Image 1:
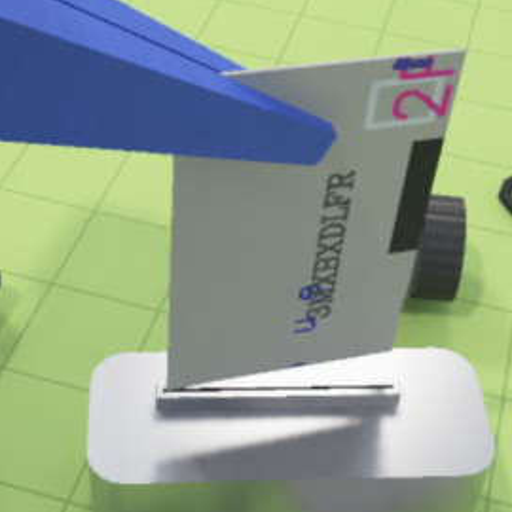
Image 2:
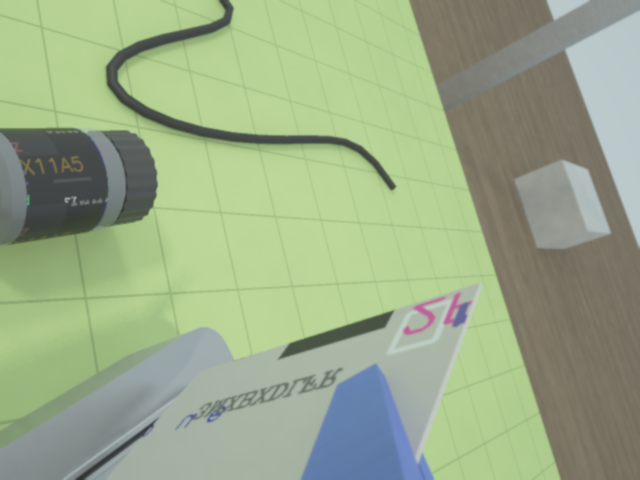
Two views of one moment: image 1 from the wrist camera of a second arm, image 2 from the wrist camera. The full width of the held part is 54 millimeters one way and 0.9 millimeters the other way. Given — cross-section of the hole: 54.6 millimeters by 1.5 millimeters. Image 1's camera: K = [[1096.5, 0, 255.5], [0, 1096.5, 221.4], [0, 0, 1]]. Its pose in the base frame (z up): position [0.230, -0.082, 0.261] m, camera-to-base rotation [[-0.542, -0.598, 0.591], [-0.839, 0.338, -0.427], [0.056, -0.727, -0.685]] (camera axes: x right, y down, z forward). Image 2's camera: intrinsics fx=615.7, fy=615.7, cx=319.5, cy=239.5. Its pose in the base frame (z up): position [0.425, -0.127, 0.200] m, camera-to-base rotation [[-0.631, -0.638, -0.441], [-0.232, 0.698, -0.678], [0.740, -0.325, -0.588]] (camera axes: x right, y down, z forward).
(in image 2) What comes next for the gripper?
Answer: Roll the held part 12° clockwise, as seen from its tail end. Then guide it straight in.

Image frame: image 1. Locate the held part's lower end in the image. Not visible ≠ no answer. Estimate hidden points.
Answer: (281, 369)

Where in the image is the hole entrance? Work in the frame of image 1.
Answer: (279, 388)

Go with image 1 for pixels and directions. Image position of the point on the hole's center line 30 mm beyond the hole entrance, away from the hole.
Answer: (289, 301)

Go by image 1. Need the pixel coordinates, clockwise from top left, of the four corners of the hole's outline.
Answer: (166, 387), (390, 384), (390, 389), (166, 393)

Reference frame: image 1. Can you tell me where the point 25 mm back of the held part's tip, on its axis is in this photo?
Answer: (292, 296)

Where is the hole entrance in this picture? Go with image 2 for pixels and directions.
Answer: (122, 447)

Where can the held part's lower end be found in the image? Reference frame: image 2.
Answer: (138, 444)

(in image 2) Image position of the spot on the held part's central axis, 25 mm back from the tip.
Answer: (205, 428)

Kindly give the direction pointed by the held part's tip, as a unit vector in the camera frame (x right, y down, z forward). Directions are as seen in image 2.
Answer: [-0.75, 0.32, 0.57]

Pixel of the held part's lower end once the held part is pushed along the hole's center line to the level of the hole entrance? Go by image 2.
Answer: (122, 447)

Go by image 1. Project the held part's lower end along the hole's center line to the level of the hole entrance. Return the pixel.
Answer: (279, 388)
